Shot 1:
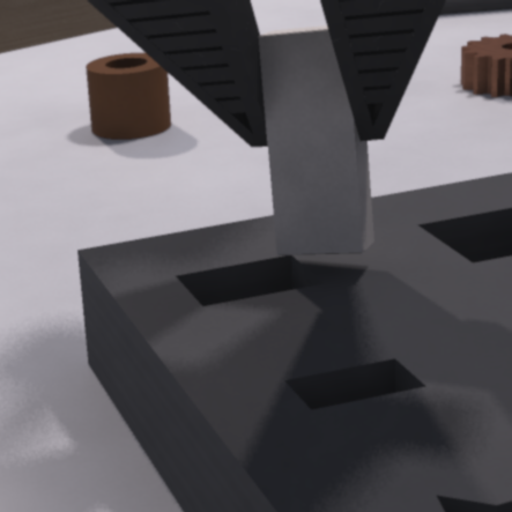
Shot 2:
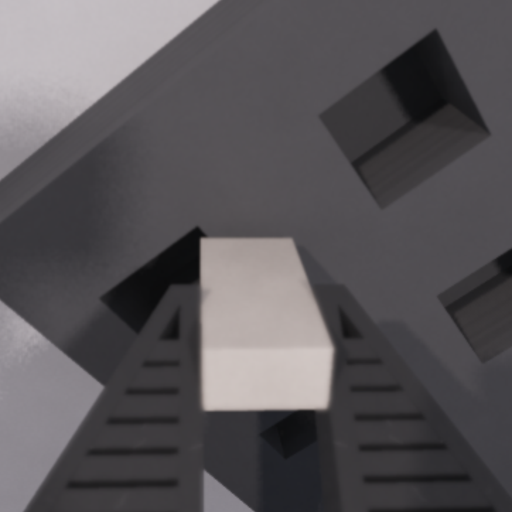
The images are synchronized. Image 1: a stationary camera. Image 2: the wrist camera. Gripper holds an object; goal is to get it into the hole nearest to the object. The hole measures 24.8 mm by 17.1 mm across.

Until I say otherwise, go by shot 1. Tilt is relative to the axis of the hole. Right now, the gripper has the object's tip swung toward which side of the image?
Right

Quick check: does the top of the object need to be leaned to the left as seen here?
No.

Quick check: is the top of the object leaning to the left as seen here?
Yes.

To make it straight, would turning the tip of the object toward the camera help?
No

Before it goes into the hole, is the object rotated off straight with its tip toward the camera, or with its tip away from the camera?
It's rotated with its tip toward the camera.

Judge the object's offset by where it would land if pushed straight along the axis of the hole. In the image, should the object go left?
Yes

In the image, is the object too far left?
No

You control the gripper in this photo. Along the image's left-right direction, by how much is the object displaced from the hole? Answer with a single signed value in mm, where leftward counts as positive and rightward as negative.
-15.2 mm

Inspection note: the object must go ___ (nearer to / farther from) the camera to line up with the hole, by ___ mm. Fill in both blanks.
Nearer to, 4.3 mm

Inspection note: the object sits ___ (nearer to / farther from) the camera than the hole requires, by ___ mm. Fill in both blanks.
Farther from, 4.3 mm
